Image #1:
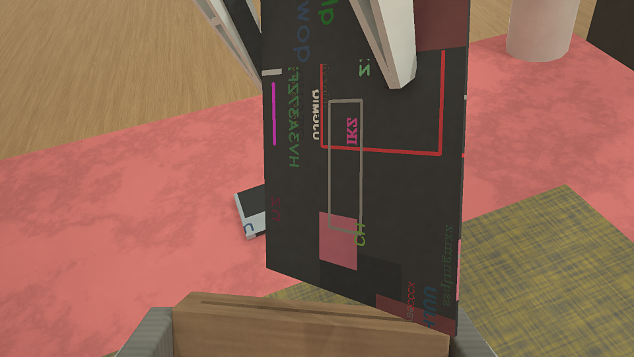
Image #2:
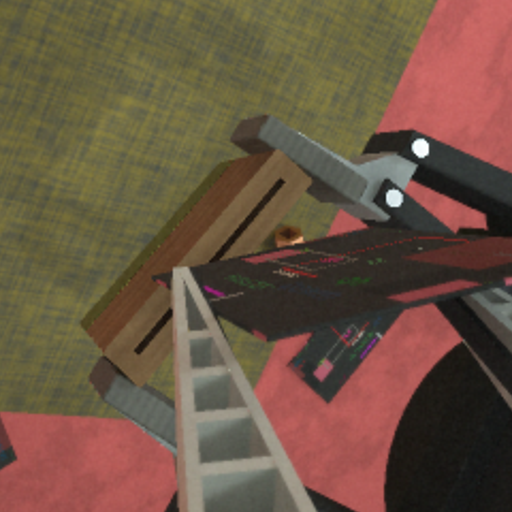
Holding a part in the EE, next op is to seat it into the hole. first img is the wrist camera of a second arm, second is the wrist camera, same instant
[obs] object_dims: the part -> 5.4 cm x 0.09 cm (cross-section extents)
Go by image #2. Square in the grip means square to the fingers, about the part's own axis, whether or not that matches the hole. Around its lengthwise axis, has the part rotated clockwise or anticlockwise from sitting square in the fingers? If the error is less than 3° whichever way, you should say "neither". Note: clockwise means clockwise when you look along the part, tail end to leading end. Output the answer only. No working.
Anticlockwise

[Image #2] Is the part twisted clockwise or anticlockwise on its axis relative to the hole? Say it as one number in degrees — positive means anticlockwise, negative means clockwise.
-35

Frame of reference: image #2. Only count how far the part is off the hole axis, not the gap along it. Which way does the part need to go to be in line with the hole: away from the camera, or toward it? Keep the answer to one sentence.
It needs to go toward the camera.

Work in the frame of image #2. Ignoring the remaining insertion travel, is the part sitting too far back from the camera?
Yes.

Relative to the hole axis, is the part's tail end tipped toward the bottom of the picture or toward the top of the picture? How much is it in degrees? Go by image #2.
Down, 1°

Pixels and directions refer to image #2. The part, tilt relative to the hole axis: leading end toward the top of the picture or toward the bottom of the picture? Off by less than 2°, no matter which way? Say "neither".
neither

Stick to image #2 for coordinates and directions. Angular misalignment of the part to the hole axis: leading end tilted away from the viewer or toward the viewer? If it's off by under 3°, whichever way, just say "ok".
ok

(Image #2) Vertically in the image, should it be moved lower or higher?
Lower

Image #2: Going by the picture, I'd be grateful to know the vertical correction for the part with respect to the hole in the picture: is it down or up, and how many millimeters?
Down, 4.6 mm
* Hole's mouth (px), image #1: x=308, y=311
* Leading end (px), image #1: x=344, y=296
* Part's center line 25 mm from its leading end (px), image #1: x=344, y=185
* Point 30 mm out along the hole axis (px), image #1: x=310, y=188
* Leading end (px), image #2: x=262, y=252
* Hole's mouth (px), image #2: x=211, y=263
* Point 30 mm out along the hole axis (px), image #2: x=249, y=272
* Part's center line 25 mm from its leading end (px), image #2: x=299, y=260
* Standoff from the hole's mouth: 7.0 mm
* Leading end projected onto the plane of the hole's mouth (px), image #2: x=253, y=251
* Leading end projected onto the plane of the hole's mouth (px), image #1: x=343, y=325
